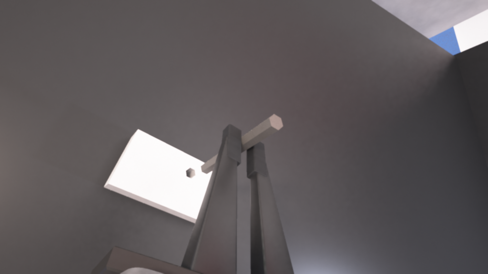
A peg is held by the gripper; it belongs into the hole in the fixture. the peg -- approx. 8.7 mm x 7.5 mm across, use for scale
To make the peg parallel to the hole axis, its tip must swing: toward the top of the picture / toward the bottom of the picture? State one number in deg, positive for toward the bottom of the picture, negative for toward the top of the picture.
-7
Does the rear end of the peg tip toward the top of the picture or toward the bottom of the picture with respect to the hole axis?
up
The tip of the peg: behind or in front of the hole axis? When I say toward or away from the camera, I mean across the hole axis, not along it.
in front
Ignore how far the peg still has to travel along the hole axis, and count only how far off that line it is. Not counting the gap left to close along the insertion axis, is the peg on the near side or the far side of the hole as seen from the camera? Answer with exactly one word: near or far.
near
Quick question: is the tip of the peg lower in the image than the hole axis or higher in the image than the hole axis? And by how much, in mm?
lower, 0.7 mm
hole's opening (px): [190, 173]
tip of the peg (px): [205, 168]
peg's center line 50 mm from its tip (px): [239, 146]
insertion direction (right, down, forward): [-0.54, 0.25, 0.80]
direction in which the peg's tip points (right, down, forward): [-0.52, 0.36, 0.78]
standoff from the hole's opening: 32.5 mm
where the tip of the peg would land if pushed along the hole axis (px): [189, 174]
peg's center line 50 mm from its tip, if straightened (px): [242, 155]
